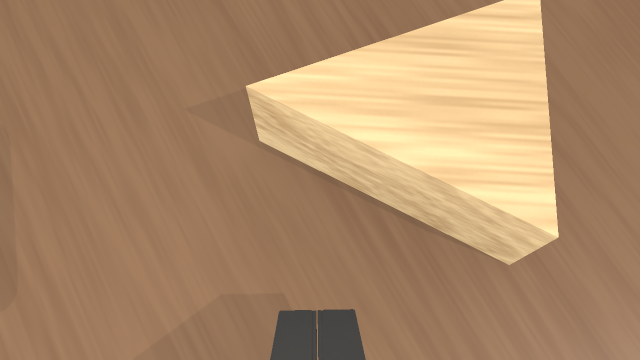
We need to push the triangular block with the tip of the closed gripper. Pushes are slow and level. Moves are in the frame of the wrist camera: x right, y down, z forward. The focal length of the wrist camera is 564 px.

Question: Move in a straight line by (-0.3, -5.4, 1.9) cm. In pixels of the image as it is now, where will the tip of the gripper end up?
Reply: (302, 74)

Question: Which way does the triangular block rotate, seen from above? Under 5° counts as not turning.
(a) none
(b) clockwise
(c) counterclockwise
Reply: b

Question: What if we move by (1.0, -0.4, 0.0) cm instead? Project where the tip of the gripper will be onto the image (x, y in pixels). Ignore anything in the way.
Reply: (369, 319)

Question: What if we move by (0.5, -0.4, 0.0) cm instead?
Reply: (342, 319)
